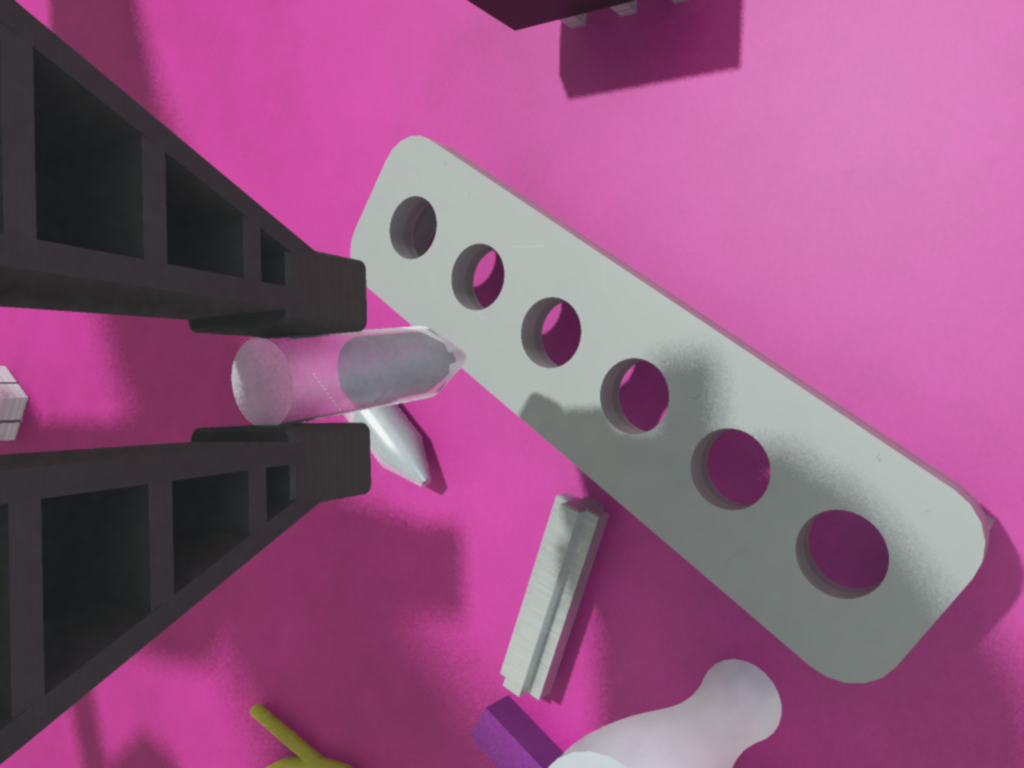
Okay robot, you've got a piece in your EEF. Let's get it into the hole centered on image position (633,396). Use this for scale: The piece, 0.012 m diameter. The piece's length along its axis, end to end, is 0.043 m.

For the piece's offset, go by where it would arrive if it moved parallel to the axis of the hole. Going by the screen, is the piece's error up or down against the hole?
The error is up on the screen.

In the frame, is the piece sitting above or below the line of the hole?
Above

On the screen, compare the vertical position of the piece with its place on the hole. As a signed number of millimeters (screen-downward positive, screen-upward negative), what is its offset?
-6.6 mm

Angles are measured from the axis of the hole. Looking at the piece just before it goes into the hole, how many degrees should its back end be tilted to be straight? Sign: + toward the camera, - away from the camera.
-2°

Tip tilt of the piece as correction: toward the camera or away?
As correction, the tip should be tilted 2° toward the camera.

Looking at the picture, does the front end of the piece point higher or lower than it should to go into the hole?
higher

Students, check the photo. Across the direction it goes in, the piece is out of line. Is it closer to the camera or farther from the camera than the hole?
Farther
